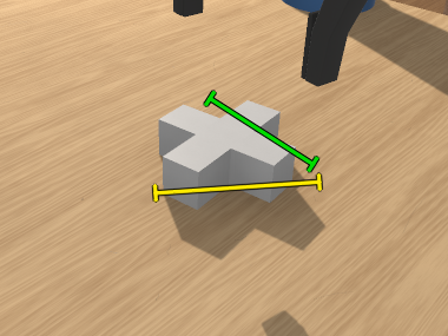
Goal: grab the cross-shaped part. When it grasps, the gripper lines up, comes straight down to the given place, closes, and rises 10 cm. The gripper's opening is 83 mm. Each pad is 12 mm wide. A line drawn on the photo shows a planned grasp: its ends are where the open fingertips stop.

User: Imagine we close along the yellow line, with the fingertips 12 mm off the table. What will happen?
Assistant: It slips out as the fingers close.
